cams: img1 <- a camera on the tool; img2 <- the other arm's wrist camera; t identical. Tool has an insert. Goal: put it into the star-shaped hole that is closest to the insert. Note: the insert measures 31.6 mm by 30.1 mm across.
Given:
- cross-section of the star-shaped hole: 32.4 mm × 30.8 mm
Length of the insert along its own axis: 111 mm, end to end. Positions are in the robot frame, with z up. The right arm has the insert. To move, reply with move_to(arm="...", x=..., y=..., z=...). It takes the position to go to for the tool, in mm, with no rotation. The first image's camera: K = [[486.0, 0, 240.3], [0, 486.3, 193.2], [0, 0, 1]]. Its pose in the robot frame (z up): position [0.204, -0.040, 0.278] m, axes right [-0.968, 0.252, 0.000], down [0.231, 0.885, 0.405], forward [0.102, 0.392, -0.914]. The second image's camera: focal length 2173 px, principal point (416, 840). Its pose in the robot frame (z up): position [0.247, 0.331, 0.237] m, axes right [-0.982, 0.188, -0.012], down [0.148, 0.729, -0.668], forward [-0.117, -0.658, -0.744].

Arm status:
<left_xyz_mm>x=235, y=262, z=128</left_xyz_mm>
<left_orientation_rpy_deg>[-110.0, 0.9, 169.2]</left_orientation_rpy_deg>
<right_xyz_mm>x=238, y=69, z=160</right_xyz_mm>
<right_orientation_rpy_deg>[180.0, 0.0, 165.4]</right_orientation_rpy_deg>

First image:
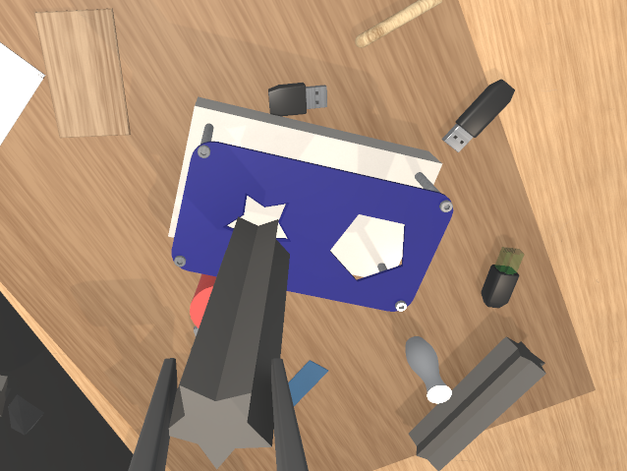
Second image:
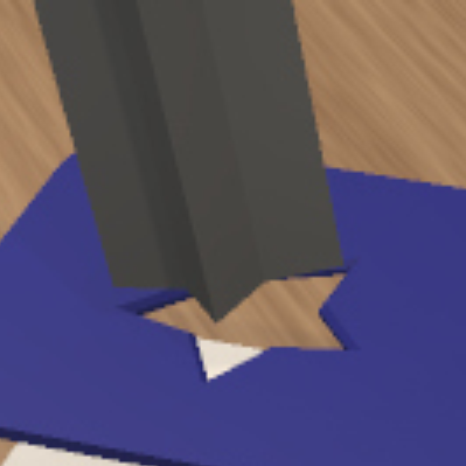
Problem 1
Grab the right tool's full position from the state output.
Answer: x=238, y=69, z=160
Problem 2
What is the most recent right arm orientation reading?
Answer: [180.0, 0.0, 165.4]
